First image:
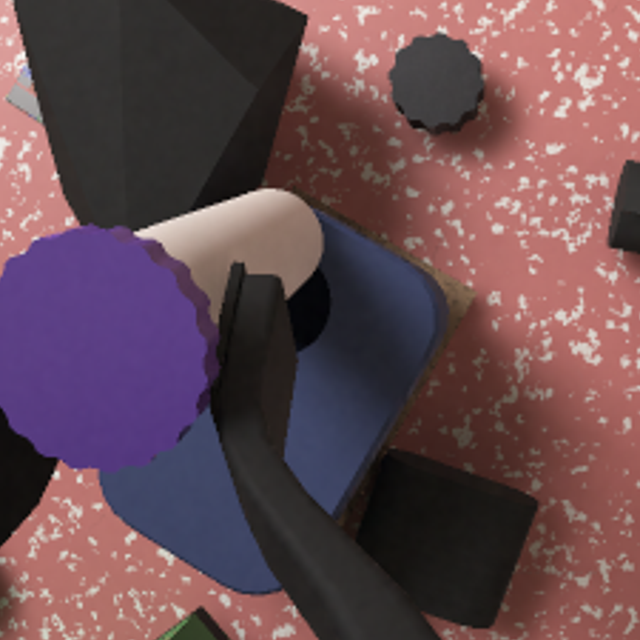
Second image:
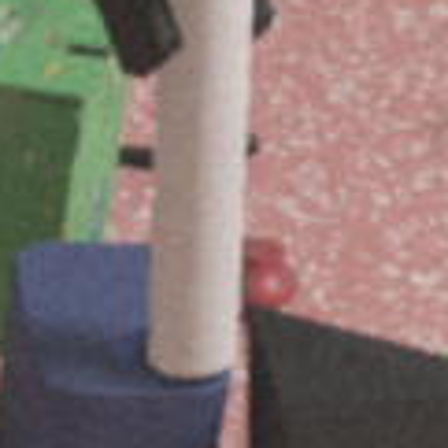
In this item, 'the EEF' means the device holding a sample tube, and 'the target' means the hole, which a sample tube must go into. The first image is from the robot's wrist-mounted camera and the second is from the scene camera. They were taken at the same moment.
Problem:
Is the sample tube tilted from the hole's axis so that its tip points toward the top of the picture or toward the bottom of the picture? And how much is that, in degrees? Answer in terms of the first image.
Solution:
Up, 9°
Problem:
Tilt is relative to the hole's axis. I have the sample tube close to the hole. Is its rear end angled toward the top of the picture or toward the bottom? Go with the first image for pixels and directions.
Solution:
Bottom
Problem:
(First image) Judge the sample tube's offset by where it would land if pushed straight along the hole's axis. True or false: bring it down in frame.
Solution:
True
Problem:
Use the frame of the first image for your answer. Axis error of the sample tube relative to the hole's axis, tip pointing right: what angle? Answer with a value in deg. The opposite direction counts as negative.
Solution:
-1
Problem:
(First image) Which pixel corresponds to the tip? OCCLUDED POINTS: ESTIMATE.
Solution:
[272, 240]
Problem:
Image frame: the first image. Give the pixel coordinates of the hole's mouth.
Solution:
[276, 301]
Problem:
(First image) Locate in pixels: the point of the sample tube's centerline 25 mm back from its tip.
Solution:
[243, 258]
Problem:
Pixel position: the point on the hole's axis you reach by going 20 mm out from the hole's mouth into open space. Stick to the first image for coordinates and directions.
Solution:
[252, 302]
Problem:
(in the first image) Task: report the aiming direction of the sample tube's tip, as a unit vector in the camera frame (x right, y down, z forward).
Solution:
[-0.02, 0.01, 1.00]
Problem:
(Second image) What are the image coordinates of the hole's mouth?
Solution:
[158, 349]
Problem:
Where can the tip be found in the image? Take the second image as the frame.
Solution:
[191, 361]
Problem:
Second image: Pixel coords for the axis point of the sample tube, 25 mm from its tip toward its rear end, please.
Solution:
[195, 254]
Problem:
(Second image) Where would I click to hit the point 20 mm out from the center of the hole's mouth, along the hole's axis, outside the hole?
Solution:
[171, 269]
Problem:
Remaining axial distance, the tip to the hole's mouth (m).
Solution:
0.002 m
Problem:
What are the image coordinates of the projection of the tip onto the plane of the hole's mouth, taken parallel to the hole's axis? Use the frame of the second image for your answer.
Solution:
[190, 370]
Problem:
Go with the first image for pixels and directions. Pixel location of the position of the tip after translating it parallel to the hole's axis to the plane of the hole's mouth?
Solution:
[274, 241]
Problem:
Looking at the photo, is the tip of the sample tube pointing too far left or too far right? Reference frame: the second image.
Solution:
It's pointing too far right.
